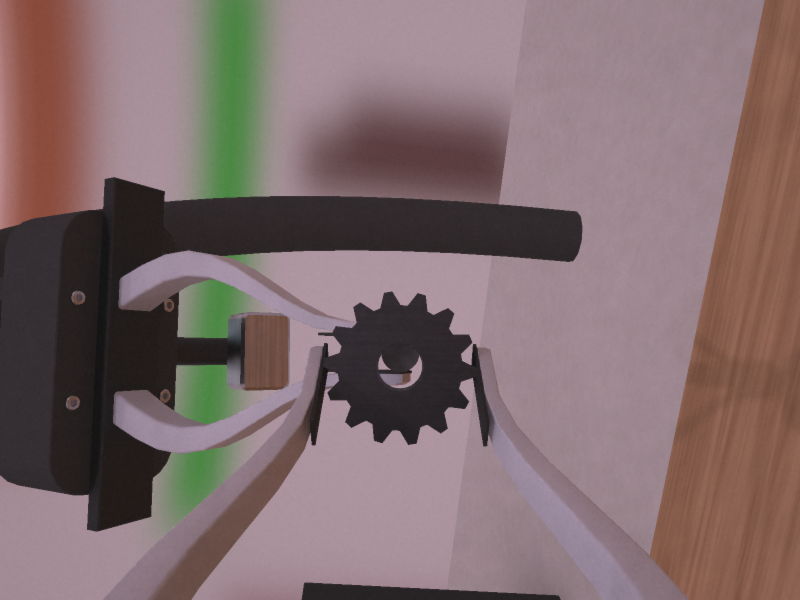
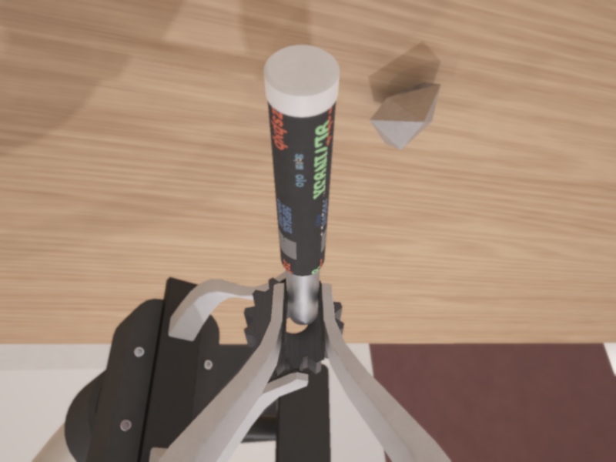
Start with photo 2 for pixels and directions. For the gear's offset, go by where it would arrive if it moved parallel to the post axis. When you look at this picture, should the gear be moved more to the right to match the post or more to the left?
right
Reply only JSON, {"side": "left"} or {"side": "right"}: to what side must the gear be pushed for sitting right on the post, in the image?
{"side": "right"}
